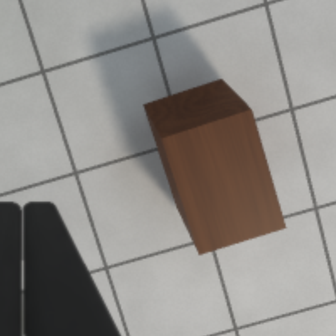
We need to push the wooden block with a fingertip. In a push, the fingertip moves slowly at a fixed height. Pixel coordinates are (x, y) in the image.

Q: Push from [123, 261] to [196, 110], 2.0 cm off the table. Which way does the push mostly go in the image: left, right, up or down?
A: up

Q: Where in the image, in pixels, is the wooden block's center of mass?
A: [210, 162]

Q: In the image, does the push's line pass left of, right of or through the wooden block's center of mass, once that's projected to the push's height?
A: Left of it

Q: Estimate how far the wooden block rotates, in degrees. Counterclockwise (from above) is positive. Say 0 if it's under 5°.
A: -34
